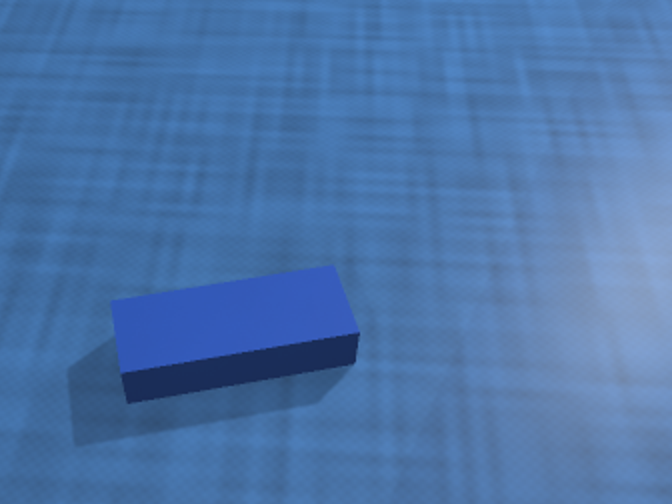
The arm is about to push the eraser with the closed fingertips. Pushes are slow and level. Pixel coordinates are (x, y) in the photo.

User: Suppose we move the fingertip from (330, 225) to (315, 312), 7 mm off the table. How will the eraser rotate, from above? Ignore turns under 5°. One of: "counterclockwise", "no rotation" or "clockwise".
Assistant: clockwise
